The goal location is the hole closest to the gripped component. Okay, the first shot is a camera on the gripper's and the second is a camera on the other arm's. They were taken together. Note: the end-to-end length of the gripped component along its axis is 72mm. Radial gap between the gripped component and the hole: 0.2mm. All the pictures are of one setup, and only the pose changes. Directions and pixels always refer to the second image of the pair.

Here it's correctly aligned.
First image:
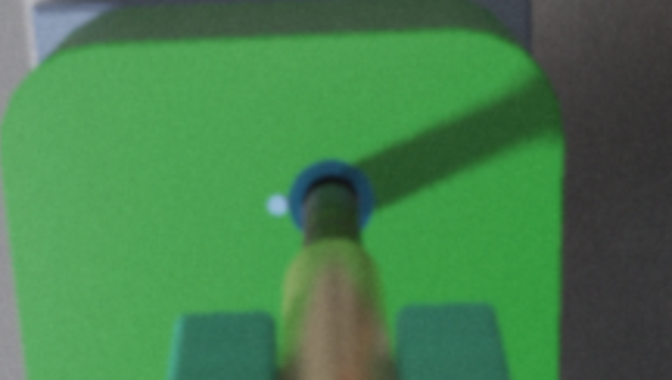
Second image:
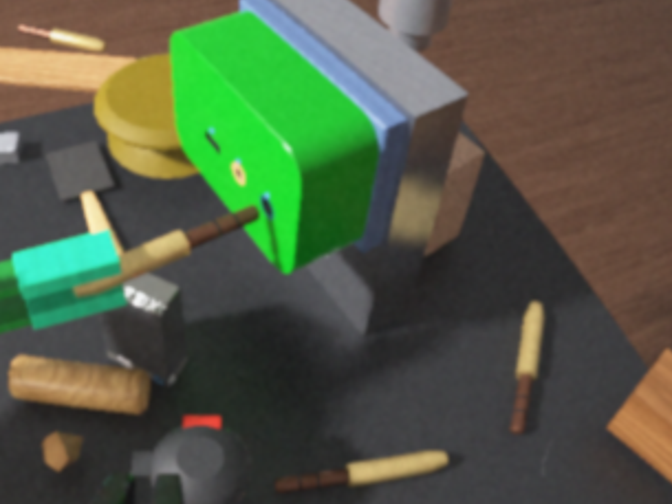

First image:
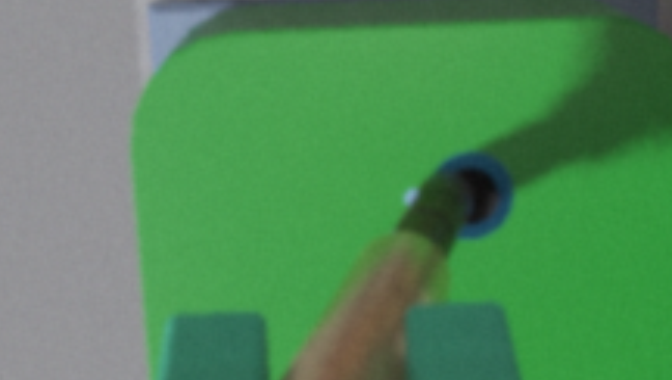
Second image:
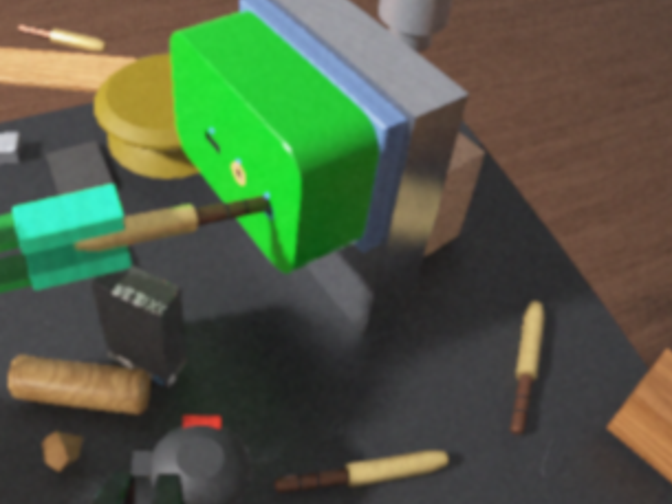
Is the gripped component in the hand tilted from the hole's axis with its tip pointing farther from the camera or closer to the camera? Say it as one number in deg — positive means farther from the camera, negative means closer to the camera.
7.6
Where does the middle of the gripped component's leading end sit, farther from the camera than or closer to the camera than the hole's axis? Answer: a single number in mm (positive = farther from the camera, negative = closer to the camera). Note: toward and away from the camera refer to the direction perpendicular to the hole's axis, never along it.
-2.3
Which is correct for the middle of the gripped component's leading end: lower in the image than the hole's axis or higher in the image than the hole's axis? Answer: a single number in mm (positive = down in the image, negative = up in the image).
-1.5
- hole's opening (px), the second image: [267, 207]
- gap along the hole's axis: 0.9 mm

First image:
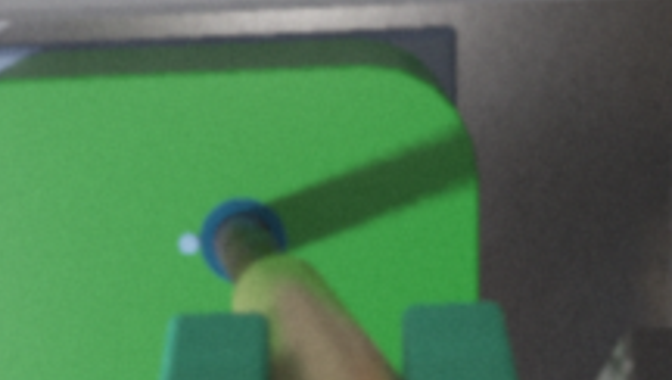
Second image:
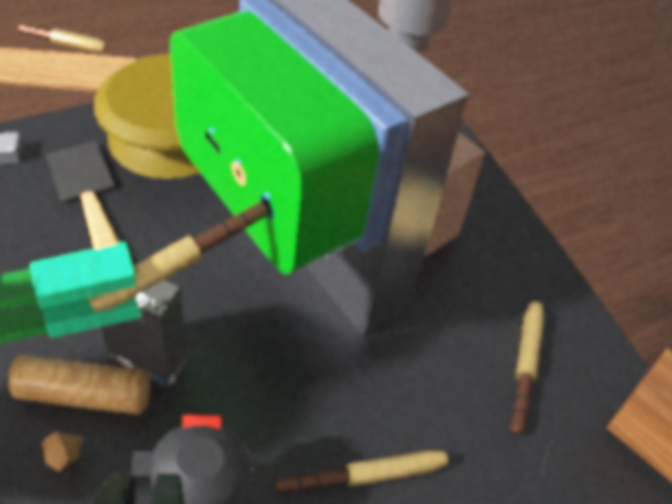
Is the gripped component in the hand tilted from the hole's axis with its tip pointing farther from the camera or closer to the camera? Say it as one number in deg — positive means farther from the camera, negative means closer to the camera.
-7.7
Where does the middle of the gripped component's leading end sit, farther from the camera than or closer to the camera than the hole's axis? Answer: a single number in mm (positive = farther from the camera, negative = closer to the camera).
-0.1
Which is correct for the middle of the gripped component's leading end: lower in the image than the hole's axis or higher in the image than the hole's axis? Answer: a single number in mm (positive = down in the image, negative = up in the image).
0.0
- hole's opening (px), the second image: [267, 207]
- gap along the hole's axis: 0.5 mm

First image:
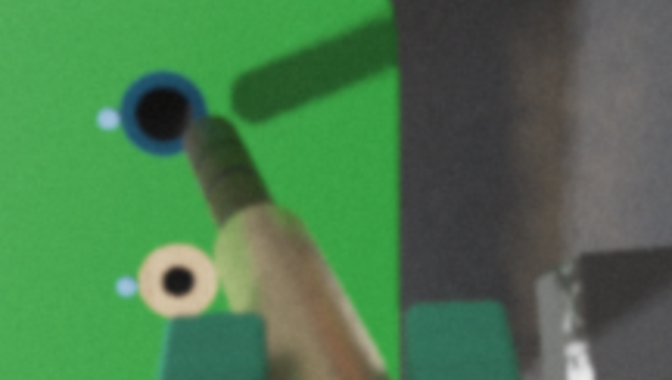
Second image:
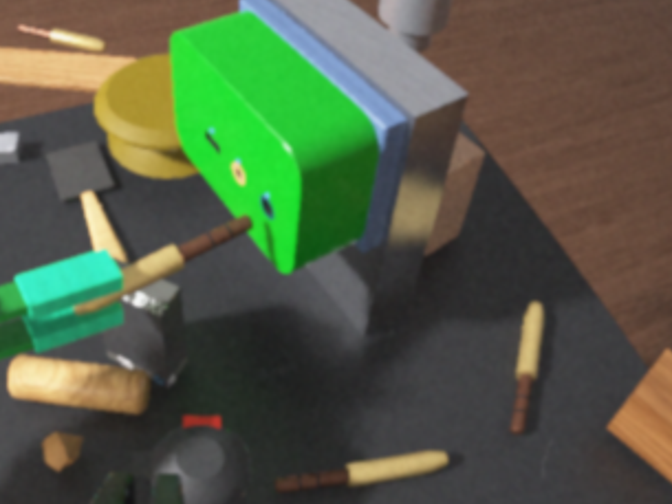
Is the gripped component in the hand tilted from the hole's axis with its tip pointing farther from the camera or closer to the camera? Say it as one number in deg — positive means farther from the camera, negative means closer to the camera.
-5.2
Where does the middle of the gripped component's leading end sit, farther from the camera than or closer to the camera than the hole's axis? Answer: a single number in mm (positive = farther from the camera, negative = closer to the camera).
4.4
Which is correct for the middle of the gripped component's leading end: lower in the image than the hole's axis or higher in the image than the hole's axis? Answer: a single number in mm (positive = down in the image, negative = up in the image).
2.1
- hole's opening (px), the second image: [267, 207]
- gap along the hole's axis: 6.3 mm
